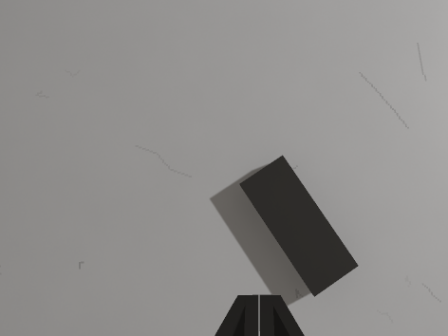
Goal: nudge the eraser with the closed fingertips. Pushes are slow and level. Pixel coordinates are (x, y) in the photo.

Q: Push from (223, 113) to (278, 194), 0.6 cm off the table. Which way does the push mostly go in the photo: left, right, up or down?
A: down

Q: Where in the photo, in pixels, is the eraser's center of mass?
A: (297, 224)

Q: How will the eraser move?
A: It slides along with almost no turn.
